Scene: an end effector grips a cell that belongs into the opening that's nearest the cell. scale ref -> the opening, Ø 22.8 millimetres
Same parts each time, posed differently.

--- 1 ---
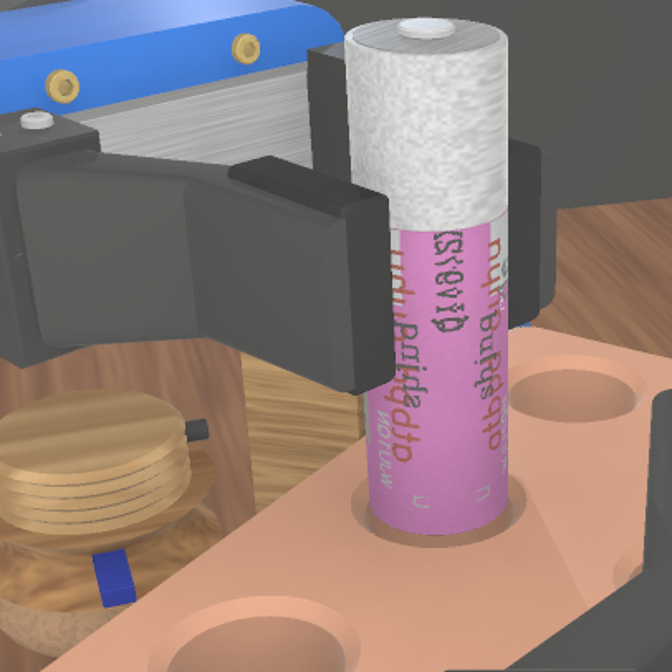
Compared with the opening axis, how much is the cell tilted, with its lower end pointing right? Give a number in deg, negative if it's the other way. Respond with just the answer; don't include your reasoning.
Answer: 0
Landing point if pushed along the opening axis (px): [438, 501]

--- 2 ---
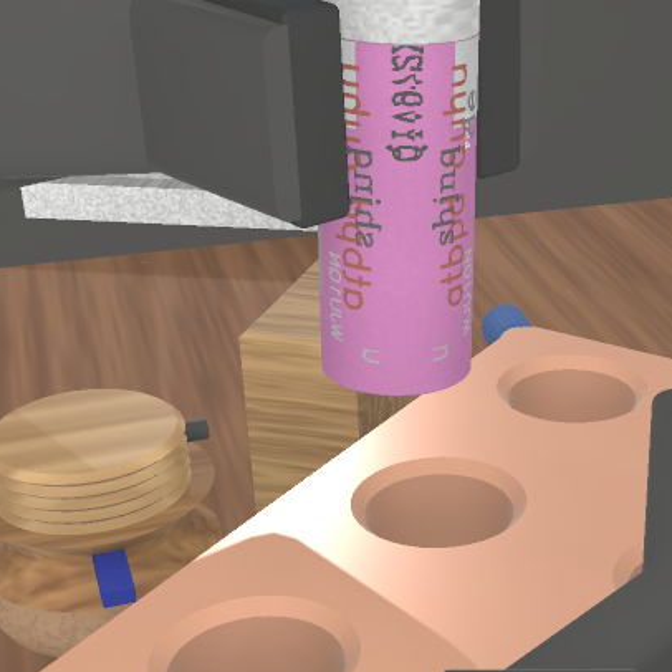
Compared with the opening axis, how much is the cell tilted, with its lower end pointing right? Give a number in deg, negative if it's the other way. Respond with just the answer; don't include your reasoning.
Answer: -2
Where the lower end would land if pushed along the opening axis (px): [402, 513]

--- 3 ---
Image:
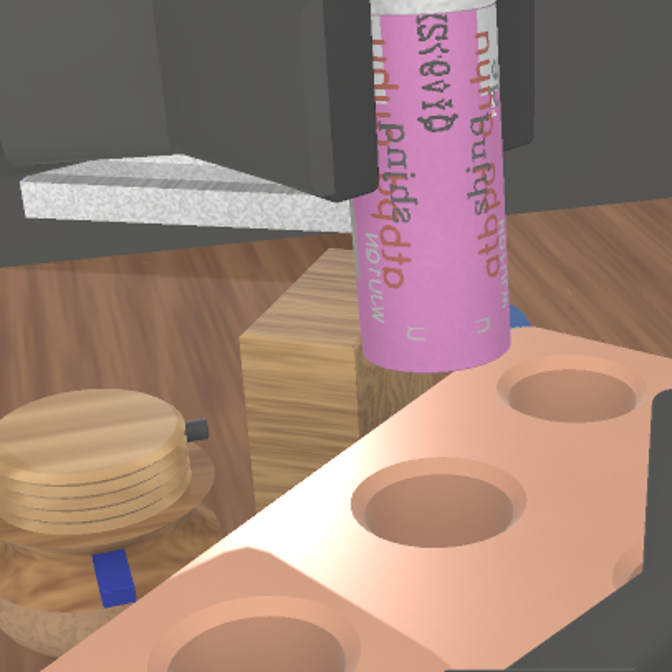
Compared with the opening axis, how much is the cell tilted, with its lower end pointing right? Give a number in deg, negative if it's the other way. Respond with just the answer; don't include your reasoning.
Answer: 2
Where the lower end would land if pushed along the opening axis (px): [441, 508]

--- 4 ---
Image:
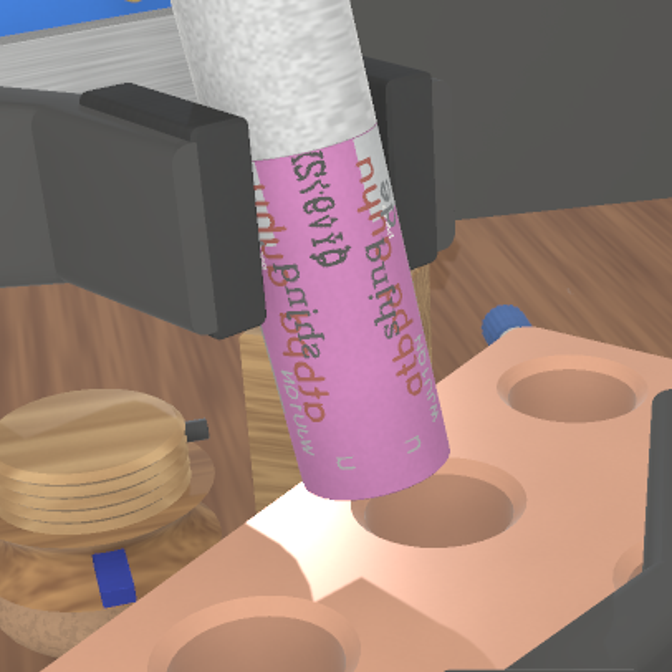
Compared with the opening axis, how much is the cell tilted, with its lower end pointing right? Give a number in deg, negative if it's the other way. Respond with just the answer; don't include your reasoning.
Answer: 10
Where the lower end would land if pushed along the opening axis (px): [381, 543]

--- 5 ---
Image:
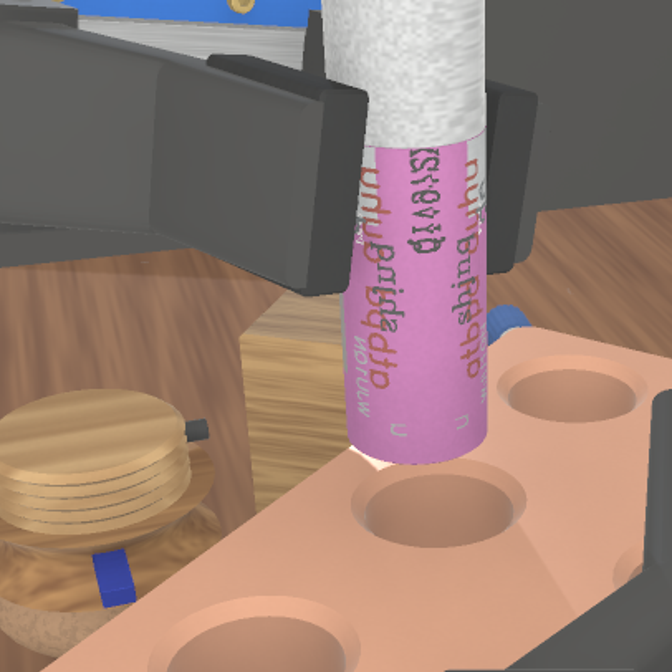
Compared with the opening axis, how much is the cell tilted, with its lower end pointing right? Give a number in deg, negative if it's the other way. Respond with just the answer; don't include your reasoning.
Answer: 0
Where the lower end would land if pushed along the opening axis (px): [419, 490]

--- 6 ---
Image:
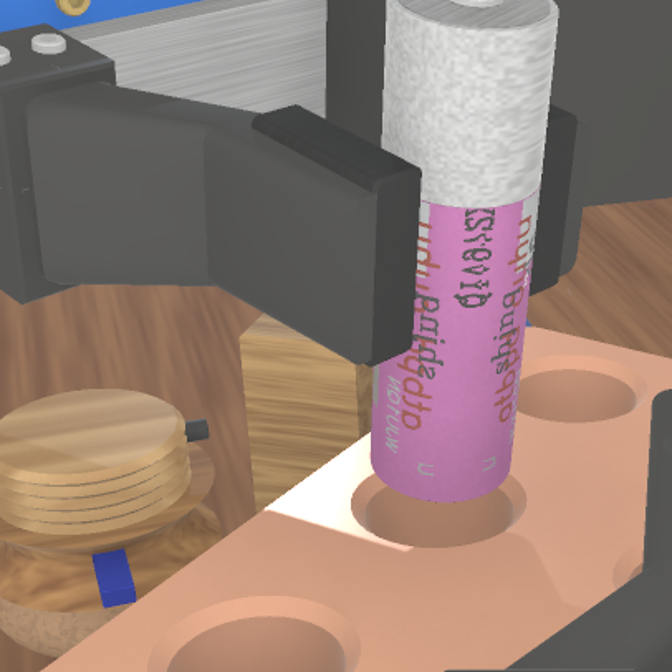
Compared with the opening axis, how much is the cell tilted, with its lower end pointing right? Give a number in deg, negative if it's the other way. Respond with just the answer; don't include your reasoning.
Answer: -4
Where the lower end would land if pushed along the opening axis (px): [441, 501]

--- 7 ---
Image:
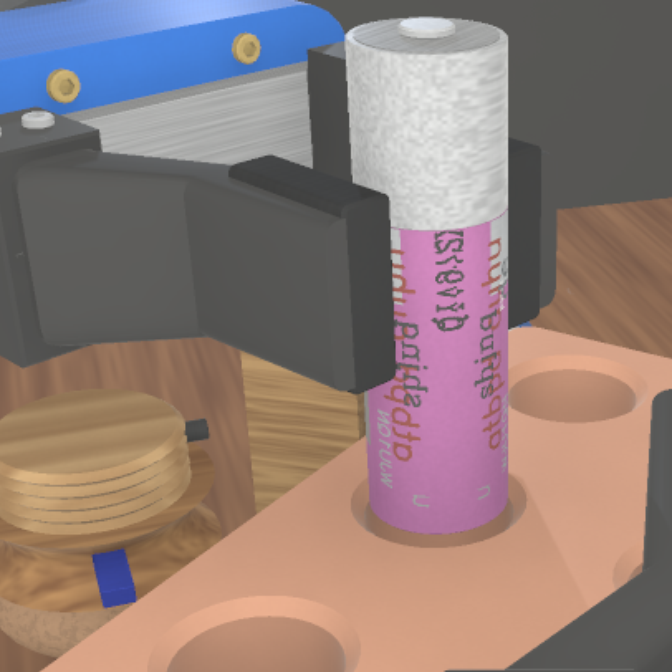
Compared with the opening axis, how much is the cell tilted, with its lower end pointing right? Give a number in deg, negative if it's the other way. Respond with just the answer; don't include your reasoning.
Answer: 0
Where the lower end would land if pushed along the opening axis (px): [439, 500]

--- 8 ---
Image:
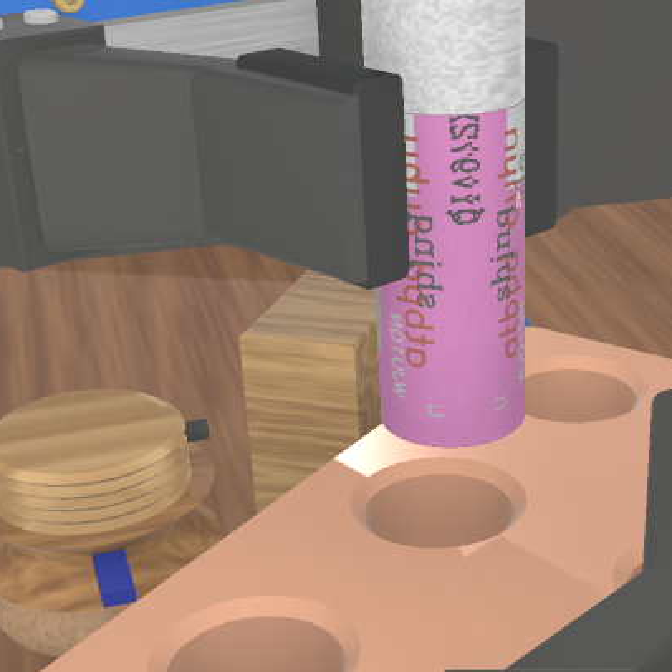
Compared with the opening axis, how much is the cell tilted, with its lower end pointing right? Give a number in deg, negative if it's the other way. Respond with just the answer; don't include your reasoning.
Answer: 0
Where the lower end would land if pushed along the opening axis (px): [454, 503]
